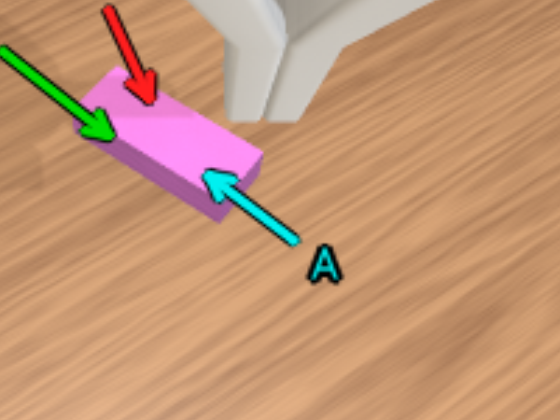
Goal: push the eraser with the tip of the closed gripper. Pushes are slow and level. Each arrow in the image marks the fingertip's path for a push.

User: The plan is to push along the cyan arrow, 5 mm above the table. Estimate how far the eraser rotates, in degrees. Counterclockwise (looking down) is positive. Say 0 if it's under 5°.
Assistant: 0
